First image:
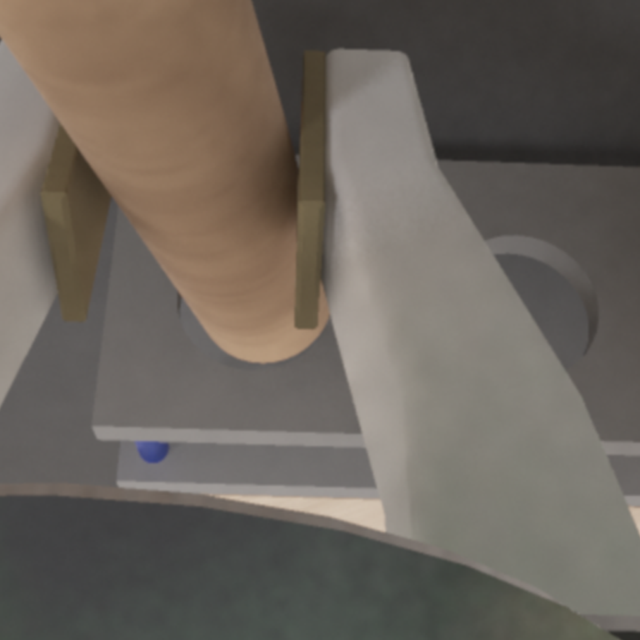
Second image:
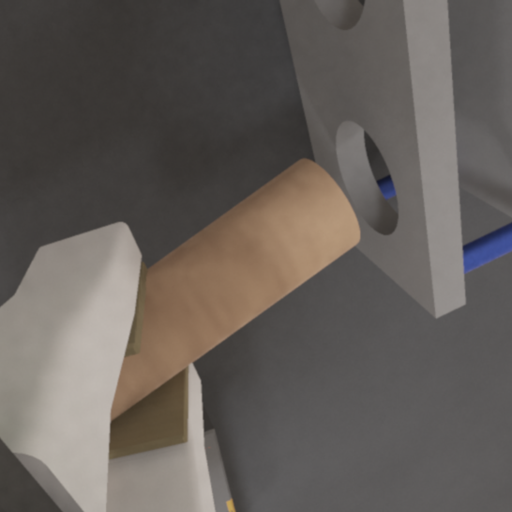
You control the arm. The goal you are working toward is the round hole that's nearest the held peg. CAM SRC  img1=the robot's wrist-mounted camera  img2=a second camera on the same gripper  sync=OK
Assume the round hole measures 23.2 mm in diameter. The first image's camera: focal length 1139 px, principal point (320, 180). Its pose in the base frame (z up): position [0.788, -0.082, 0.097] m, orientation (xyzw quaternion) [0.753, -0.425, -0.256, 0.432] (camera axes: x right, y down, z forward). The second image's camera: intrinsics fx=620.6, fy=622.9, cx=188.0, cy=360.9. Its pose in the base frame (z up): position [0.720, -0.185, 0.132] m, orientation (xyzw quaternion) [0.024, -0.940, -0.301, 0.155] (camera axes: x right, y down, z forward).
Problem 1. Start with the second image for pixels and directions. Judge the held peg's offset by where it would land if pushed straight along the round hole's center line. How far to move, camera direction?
4.6 mm away from the camera.

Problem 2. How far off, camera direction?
4.6 mm too close to the camera.

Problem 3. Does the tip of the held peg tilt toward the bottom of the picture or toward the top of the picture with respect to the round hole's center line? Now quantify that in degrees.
10° up

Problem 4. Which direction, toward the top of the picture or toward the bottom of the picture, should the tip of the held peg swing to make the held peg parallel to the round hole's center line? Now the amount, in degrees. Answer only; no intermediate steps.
10° down

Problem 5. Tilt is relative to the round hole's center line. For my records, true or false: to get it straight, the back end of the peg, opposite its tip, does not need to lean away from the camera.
False

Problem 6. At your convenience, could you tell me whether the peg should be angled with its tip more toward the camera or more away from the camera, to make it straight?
Toward

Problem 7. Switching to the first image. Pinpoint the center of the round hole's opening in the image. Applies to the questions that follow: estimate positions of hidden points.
(255, 296)

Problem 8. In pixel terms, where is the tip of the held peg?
(265, 296)

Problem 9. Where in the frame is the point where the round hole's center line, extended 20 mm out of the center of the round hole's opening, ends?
(253, 235)

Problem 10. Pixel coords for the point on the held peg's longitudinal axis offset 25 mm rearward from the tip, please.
(235, 233)

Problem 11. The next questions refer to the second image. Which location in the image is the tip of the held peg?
(327, 202)

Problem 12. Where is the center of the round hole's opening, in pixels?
(365, 179)

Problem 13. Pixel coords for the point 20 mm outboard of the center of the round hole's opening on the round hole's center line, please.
(272, 224)

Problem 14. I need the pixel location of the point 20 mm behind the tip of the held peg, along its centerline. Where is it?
(240, 265)

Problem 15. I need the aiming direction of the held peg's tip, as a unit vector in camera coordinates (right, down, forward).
[0.81, -0.58, 0.01]

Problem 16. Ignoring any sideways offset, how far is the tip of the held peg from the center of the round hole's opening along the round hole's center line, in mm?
10.0 mm

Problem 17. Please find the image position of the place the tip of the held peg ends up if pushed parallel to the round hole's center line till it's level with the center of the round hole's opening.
(375, 179)

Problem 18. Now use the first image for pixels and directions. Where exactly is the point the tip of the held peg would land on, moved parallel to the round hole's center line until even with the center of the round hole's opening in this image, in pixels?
(265, 323)

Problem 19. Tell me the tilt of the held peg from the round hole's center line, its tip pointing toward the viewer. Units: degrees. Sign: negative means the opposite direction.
-6

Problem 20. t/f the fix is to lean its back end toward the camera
false
